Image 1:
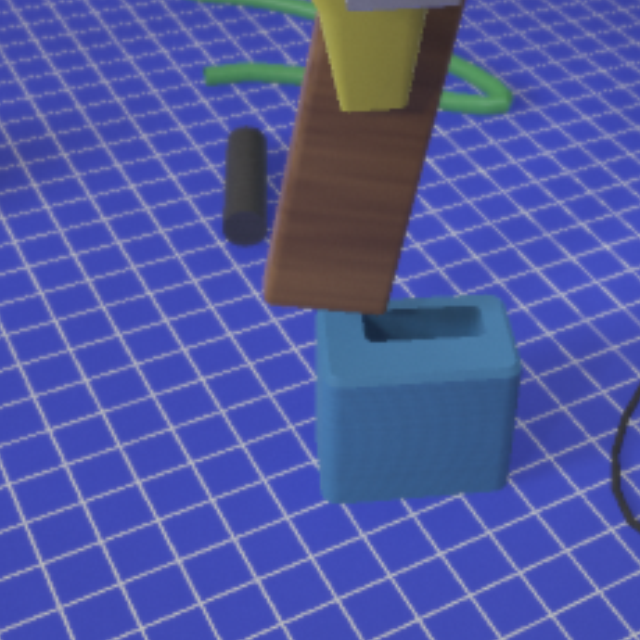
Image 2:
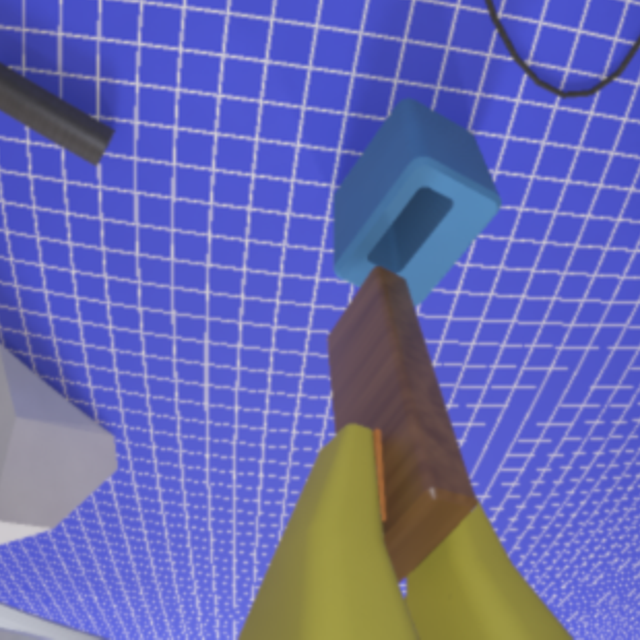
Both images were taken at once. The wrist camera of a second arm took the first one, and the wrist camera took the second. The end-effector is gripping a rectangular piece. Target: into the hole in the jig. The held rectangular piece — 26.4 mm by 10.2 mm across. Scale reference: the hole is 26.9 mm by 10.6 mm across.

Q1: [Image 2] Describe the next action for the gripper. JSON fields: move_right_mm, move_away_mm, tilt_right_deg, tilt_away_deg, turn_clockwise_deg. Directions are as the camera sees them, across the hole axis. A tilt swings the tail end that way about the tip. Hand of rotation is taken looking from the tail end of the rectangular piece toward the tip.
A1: {"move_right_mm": 13.7, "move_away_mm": -17.3, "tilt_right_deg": -4, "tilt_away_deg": 10, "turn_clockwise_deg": 0}
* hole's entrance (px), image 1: (423, 323)
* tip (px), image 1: (323, 299)
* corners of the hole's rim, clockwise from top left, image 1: (360, 311), (479, 304), (487, 335), (365, 342)
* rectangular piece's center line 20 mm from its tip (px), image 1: (341, 222)
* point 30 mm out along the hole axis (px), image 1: (431, 213)
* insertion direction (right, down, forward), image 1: [-0.09, 0.83, 0.55]
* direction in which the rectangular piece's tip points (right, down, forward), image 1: [-0.25, 0.85, 0.46]
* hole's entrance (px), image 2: (409, 231)
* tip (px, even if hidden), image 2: (365, 309)
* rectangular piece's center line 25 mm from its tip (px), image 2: (376, 366)
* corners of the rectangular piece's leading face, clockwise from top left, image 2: (376, 267), (402, 279), (355, 348), (330, 337)
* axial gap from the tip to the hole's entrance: 8.1 mm
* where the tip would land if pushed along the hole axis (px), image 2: (364, 289)
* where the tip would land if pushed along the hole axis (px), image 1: (323, 328)
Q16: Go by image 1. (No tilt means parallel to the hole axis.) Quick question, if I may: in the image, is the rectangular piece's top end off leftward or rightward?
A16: It is off 9.6° rightward.
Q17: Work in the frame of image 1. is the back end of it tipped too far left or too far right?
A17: right
